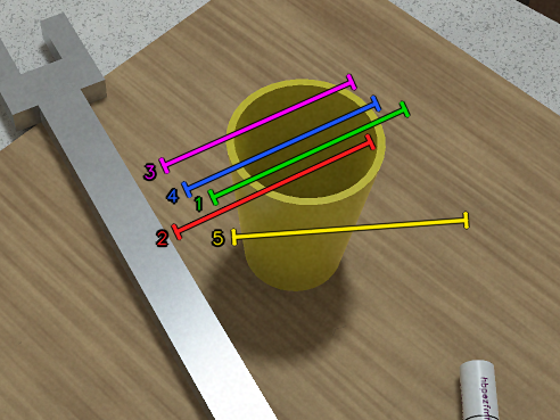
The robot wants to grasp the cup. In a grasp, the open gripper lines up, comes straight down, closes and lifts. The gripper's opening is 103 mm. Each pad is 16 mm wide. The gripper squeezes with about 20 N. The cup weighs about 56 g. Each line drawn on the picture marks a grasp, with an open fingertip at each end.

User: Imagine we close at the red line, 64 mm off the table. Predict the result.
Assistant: It's held firmly, and lifts cleanly.
